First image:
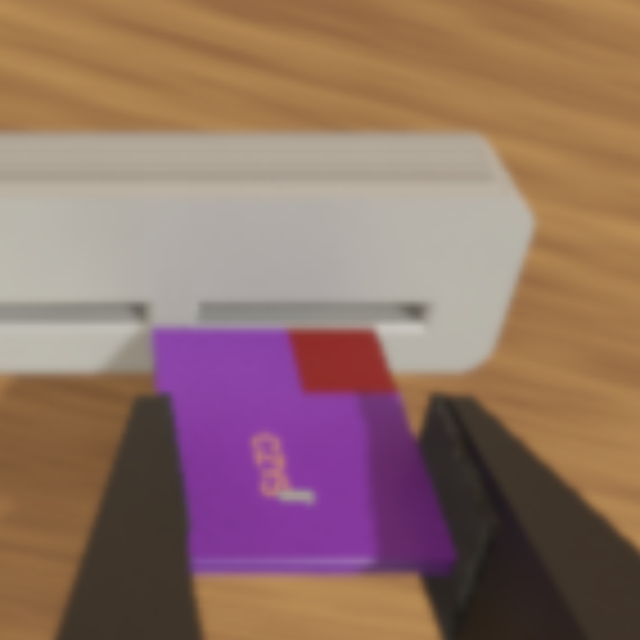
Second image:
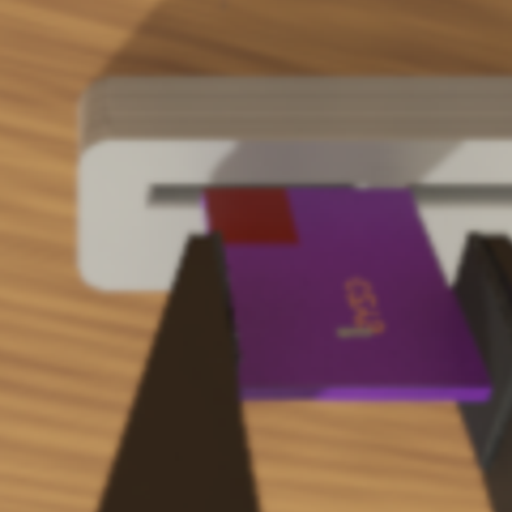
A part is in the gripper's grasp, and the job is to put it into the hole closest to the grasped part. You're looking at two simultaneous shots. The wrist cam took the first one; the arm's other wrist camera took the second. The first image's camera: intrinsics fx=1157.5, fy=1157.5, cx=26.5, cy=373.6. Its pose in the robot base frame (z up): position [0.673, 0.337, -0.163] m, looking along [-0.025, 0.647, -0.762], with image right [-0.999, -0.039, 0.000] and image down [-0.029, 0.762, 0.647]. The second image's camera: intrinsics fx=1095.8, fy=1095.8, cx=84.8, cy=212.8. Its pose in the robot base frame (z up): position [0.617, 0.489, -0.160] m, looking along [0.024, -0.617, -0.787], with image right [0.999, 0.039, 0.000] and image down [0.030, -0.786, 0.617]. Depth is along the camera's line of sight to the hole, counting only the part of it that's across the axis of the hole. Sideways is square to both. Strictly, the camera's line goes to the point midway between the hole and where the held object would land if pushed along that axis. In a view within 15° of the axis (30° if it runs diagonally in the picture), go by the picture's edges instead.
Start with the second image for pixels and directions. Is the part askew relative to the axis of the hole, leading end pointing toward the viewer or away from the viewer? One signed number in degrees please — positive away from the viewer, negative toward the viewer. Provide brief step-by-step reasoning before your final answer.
If it were straight, the part would be seen about 39° from end-on
It's seen about 37° from end-on
Its rear end leans 39 - 37 = 2° toward the viewer, so its leading end points away from the viewer
Answer: 2
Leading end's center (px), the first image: (262, 332)
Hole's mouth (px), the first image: (311, 317)
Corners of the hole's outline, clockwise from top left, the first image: (198, 306), (428, 306), (423, 327), (196, 327)
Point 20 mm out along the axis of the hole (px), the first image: (351, 445)
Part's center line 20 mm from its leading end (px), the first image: (294, 467)
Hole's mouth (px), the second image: (256, 196)
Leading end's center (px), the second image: (304, 194)
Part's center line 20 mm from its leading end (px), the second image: (336, 309)
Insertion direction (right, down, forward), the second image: [0.00, -0.62, 0.79]
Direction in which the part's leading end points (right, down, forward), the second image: [0.00, -0.59, 0.81]
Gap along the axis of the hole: 1.2 mm
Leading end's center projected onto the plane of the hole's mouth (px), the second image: (303, 188)
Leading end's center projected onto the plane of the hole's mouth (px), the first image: (260, 325)
